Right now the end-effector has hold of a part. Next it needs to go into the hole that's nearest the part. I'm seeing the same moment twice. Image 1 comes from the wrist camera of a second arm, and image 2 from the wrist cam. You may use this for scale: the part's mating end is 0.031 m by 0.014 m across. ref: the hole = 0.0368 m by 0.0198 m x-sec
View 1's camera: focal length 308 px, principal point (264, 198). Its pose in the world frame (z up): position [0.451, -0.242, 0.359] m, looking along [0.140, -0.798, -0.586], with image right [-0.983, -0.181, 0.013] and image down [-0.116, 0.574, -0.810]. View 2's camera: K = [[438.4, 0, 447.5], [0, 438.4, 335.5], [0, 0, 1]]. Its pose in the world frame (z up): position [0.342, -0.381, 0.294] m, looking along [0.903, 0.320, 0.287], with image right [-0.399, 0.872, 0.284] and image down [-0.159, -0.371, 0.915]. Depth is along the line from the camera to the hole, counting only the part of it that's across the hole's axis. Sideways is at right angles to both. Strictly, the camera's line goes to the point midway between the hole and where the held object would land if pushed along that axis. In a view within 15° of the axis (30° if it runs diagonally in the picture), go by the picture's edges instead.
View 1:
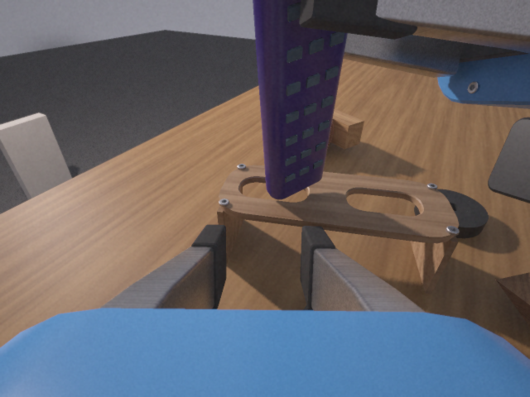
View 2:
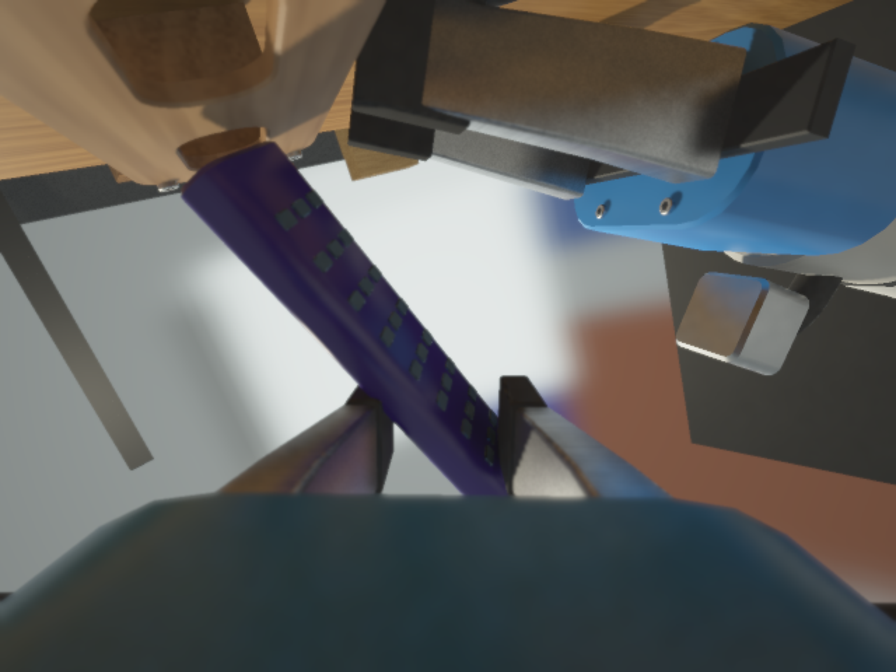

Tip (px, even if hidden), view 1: (294, 182)
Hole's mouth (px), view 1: (273, 188)
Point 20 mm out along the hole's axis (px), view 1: (275, 155)
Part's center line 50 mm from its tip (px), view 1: (298, 104)
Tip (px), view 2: (228, 163)
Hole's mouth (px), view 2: (227, 151)
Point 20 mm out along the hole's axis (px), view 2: (259, 230)
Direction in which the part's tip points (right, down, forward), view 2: [-0.57, -0.73, -0.38]
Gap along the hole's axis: 4.7 mm
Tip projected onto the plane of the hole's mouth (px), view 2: (219, 142)
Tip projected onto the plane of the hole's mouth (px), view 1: (293, 189)
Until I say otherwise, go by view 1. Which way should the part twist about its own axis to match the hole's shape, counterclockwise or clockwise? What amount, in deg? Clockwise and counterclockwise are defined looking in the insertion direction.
Clockwise, 40 degrees
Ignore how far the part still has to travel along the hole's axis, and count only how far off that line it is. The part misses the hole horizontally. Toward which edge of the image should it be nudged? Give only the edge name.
left
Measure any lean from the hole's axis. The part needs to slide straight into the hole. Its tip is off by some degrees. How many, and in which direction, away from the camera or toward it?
20 degrees, away from the camera.
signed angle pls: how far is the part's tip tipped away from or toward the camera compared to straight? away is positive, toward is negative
+20°
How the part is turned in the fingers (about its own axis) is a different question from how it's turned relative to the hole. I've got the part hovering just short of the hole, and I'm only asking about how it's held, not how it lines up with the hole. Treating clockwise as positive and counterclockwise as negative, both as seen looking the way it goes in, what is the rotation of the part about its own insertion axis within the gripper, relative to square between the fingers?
-11°
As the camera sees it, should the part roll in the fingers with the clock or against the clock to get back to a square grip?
with the clock
